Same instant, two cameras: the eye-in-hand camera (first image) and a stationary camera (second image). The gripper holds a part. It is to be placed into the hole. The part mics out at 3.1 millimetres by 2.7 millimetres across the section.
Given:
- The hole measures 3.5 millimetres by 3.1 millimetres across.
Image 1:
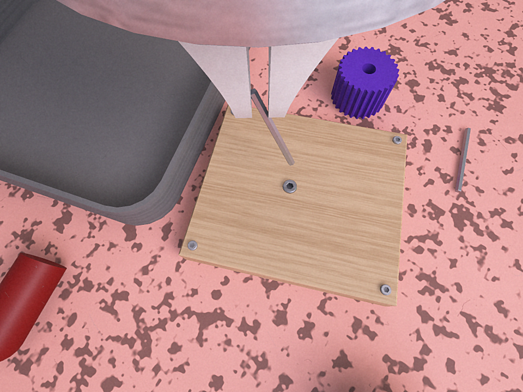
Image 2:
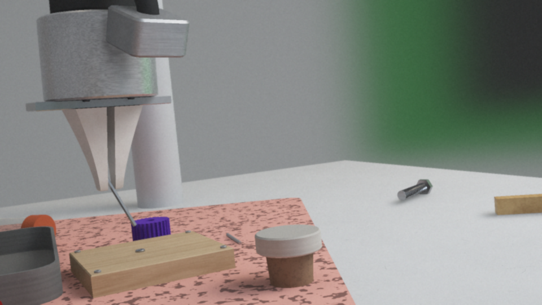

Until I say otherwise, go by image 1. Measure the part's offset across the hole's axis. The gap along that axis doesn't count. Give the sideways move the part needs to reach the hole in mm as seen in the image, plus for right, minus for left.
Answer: +0.8 mm
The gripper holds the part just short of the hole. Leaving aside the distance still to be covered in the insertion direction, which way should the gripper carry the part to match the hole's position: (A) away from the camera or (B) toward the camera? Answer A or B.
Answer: B
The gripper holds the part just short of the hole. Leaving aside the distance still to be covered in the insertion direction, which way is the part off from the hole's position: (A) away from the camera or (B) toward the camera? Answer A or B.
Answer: A
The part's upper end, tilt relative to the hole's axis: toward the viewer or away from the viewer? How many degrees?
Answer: Away, 7°
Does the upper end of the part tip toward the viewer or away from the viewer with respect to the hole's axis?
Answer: Away
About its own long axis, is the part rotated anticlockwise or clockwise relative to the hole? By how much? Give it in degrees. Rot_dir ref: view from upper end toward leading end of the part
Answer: Unclear from this view: somewhere between 17° clockwise and 23° anticlockwise. I'd look again from closer, or from another side.
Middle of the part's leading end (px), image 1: (291,163)
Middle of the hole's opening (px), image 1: (289,185)
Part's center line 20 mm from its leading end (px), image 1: (275,133)
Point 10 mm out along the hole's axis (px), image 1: (291,177)
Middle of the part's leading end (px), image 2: (135,225)
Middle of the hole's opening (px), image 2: (140,249)
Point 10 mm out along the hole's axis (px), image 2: (138,236)
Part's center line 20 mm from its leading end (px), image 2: (120,202)
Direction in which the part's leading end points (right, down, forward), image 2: [0.48, 0.86, 0.16]
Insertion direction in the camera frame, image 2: [0.09, 0.99, 0.08]
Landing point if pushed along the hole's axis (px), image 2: (137,249)
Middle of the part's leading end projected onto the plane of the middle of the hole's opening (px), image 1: (289,179)
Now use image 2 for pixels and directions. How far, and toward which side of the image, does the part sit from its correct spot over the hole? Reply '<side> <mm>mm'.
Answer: left 1.7mm
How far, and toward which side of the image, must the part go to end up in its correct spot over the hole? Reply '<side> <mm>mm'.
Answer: right 1.7mm
